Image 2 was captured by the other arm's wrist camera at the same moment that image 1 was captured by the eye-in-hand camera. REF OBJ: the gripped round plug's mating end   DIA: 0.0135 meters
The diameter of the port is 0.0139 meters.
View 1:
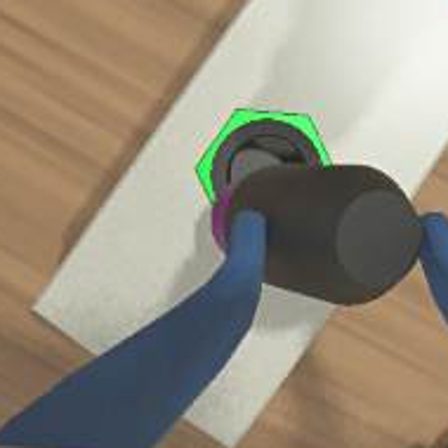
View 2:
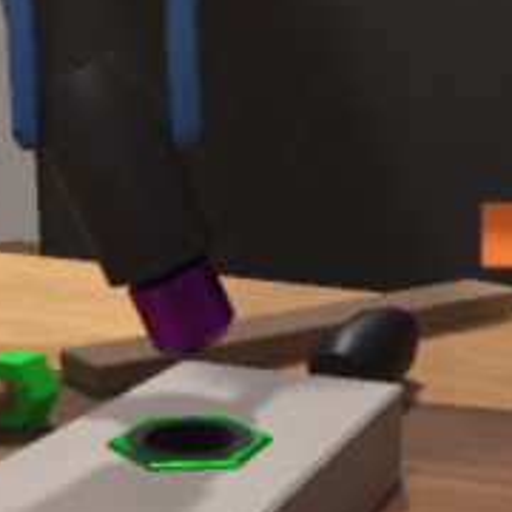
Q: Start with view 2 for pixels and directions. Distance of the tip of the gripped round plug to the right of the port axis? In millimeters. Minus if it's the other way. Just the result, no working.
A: 2
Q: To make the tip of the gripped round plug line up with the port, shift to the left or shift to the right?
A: Left
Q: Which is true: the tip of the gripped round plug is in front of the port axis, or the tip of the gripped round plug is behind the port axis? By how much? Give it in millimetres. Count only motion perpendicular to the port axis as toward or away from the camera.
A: Behind, 7 mm
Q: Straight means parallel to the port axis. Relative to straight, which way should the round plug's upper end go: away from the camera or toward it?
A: Its upper end should go away from the camera.
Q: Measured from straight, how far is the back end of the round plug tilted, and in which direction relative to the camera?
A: 3°, toward the camera
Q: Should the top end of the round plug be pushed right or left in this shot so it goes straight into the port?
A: Right.
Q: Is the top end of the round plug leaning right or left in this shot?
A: Left.
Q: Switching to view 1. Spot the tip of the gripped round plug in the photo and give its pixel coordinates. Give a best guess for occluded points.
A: [247, 219]
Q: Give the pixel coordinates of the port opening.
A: [267, 174]
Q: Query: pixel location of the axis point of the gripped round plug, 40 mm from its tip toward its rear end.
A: [365, 236]
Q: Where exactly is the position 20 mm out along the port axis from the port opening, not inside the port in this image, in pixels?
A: [264, 176]
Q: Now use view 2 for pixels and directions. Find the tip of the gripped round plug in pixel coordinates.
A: [199, 341]
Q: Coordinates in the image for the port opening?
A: [189, 437]
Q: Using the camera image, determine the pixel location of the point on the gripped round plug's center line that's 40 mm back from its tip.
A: [86, 97]
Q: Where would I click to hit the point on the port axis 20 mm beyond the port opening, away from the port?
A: [187, 306]
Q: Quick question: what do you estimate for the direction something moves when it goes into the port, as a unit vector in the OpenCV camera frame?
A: [0.04, 0.96, 0.27]
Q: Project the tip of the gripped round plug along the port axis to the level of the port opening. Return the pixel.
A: [200, 422]
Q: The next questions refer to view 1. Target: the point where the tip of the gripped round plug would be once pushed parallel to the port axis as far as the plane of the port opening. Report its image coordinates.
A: [250, 215]
